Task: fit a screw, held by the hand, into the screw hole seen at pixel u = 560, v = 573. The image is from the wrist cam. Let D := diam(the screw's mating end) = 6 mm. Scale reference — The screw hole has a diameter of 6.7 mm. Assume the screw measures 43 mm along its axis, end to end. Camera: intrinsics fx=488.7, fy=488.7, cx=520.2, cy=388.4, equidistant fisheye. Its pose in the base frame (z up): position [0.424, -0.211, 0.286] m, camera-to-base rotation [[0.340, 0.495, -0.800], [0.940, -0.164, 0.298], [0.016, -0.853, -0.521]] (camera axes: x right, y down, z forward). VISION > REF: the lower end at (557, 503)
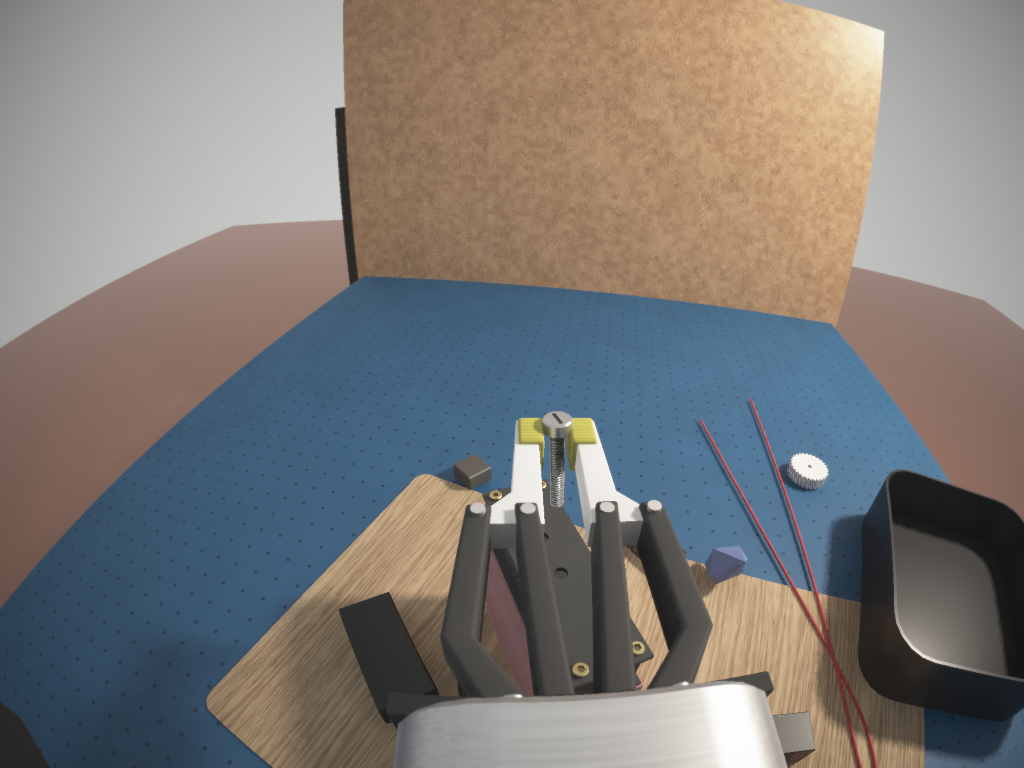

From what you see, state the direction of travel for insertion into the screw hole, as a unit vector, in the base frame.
[0.00, 0.00, -1.00]
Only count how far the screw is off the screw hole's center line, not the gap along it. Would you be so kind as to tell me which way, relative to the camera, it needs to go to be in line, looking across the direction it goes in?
Toward the camera
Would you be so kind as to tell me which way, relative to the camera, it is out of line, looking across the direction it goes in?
Away from the camera
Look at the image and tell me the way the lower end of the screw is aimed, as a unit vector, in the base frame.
[0.06, 0.04, -1.00]
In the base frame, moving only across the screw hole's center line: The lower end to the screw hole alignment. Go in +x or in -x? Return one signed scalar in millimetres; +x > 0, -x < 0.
15.2
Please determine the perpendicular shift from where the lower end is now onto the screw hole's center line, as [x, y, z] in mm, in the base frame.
[15.2, -2.6, 0.0]
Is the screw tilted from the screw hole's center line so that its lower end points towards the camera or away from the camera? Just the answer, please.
towards
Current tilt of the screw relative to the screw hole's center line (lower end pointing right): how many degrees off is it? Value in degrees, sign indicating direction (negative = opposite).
4
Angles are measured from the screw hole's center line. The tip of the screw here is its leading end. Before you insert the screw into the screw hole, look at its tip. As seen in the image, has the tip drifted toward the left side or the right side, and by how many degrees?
The right side, 4 degrees
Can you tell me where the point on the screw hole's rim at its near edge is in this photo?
(560, 579)
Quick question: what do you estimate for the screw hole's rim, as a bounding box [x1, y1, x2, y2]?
[553, 567, 568, 579]
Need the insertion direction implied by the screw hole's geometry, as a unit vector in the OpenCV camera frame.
[-0.02, 0.85, 0.52]
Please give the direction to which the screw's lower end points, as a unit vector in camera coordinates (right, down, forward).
[0.04, 0.88, 0.48]
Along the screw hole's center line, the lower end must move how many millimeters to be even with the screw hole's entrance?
29.0 mm
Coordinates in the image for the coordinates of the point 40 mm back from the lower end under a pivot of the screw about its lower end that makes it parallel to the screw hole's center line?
(563, 426)
